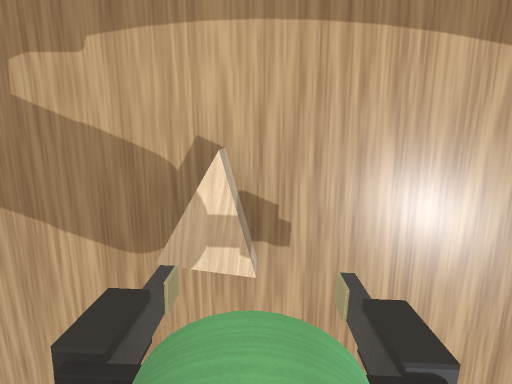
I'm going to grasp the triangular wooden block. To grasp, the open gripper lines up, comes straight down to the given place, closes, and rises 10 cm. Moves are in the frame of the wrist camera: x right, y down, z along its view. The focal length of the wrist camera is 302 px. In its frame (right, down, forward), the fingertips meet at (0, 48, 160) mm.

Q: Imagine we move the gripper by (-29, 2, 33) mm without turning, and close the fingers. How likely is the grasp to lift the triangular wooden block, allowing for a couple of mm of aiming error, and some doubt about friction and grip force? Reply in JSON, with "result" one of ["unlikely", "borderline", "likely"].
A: {"result": "borderline"}

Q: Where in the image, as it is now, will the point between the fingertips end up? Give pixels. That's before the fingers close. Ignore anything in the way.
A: (210, 270)

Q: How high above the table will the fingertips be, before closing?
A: 17 mm

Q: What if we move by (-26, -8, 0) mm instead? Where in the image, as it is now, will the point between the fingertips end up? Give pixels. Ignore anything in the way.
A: (206, 267)

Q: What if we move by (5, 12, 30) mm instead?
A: (264, 287)
